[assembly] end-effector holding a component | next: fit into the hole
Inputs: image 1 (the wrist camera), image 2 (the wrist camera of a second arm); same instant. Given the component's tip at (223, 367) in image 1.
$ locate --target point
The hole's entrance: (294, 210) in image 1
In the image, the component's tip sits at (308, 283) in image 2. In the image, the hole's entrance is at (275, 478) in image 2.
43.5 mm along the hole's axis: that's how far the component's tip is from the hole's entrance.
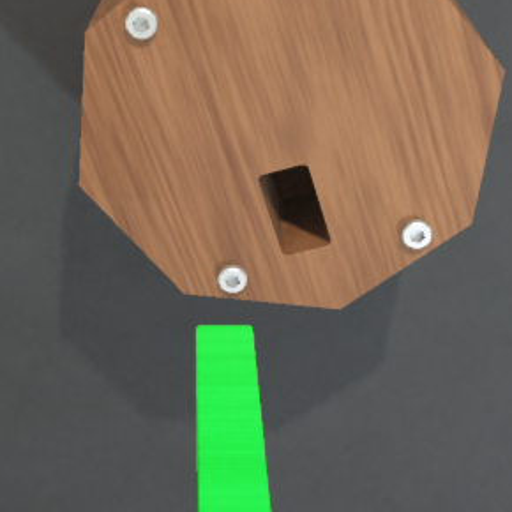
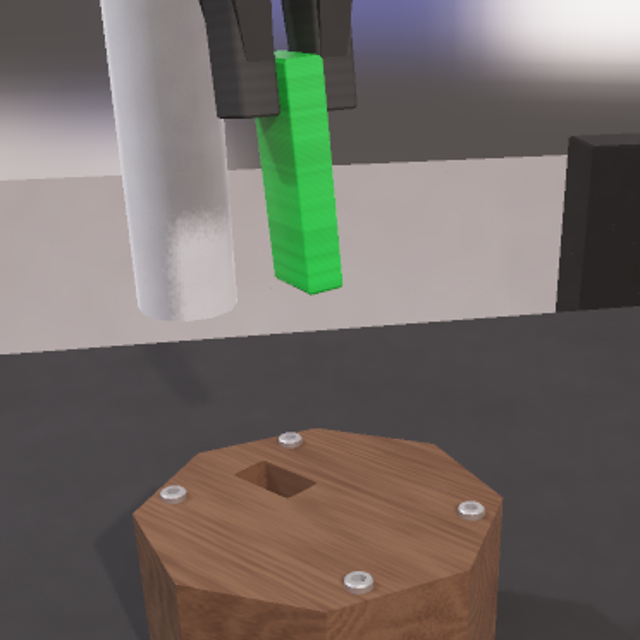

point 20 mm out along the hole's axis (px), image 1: (300, 267)
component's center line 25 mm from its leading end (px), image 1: (230, 496)
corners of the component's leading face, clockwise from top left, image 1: (199, 325), (248, 325), (246, 408), (199, 408)
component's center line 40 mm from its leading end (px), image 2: (287, 91)
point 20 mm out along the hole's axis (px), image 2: (270, 399)
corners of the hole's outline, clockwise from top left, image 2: (232, 474), (263, 460), (318, 482), (287, 498)
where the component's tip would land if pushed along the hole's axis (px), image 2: (315, 460)
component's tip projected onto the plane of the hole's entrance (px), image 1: (228, 225)

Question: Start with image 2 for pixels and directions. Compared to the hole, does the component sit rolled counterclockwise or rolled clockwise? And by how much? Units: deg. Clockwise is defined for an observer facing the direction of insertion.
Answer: clockwise, 18°

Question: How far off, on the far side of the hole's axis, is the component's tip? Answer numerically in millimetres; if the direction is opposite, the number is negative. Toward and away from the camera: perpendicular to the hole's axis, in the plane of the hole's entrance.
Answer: 8.8

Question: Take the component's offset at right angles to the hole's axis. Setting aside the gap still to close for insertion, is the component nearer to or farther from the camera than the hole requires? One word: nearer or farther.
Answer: farther

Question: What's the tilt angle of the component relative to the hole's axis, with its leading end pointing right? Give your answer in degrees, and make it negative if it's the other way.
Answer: 4

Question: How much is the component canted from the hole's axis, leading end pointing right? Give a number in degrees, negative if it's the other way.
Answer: 4

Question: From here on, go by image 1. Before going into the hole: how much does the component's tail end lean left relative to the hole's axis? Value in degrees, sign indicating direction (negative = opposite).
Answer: -3

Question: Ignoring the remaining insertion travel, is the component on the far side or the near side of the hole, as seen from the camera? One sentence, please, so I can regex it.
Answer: It is on the far side.

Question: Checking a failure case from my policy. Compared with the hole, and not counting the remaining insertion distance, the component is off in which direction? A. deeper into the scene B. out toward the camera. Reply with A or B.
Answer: A

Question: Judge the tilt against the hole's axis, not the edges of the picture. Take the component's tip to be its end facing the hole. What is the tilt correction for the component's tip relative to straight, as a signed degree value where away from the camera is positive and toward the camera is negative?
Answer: +2°

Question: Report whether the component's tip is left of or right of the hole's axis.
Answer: left
